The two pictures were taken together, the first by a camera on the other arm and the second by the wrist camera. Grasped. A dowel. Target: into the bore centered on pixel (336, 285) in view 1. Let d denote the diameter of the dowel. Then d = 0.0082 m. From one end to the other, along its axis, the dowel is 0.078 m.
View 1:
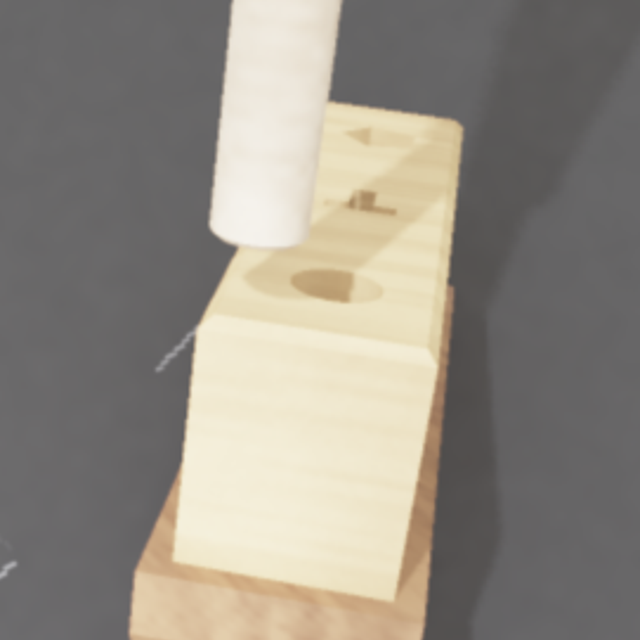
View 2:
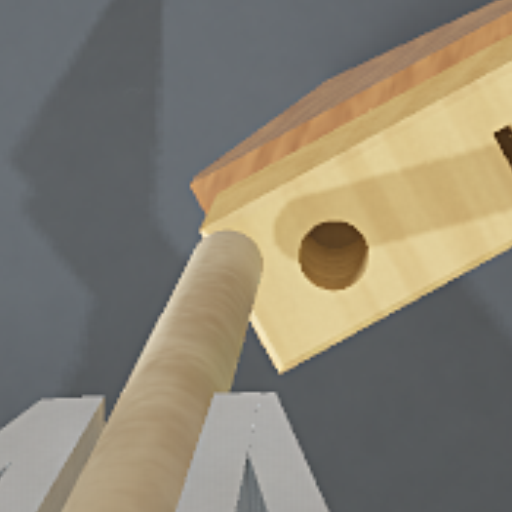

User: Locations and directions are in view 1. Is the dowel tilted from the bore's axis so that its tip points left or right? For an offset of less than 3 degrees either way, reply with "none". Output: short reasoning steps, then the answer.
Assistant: Tip at (259, 235)
10 mm back along its center line: (273, 114)
If it were straight, that would be at (274, 114)
The difference has a component of 0.4 px left
At about 12.64 px/mm, that's 0.4 / 12.64 = 0.0 mm
Its tail end leans asin(0.0 / 10) = 0° that way
Final answer: none

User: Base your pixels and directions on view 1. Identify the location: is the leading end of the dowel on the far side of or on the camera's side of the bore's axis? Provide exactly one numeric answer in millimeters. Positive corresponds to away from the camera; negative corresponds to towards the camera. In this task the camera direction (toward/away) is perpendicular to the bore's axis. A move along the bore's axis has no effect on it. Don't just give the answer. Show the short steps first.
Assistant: View 1: tip at (259, 235), bore at (336, 285)
View 2: tip at (227, 264), bore at (333, 255)
Let g be the gap along the axis, d the offset away from view 1's camera, and s the offset to the right in view 1
s ≈ -7.2 mm
In view 1 it looks 3.2 mm out along the axis: 0.94 g + 0.34 d + 0.01 s = 3.2
In view 2 it looks -12.0 mm across the axis (right is positive): 0.82 d + 0.58 s = -12.0
Solving: g = 6.9 mm, d = -9.5 mm
Final answer: -9.5

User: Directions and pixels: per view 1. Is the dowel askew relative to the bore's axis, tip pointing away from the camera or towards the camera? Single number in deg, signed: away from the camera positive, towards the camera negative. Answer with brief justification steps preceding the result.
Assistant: Tip at (259, 235)
10 mm back along its center line: (273, 114)
If it were straight, that would be at (274, 114)
The difference has a component of 0.2 px towards the camera
At about 3.11 px/mm, that's 0.2 / 3.11 = 0.1 mm
Its tail end leans asin(0.1 / 10) = 1° that way, so its tip points away from the camera
Final answer: 1
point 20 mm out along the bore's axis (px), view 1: (370, 60)
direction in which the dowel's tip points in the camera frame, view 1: [-0.09, 0.88, 0.46]
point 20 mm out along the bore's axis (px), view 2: (331, 301)
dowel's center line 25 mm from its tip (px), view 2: (202, 329)
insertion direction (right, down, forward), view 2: [-0.07, -0.04, 1.00]
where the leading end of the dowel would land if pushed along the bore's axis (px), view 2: (232, 250)
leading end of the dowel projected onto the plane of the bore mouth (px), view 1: (249, 313)
